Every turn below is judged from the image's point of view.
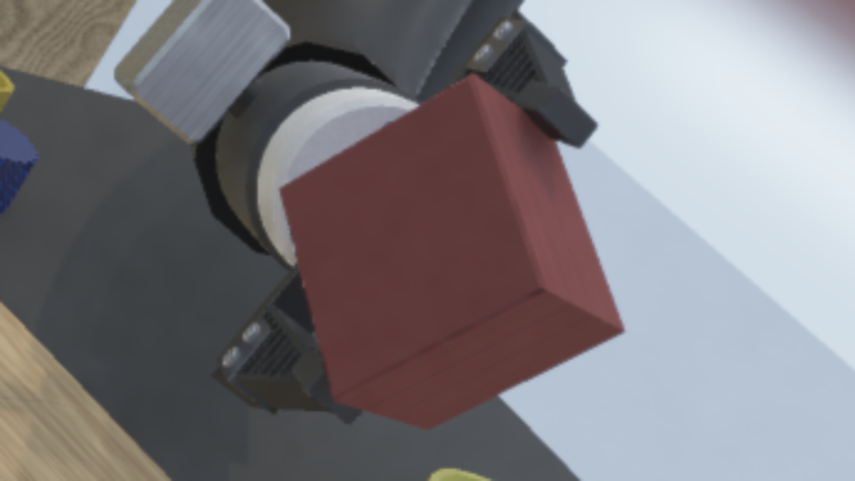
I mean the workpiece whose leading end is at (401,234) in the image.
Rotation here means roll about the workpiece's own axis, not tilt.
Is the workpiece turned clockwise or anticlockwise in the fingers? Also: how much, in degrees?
clockwise, 30.4 degrees
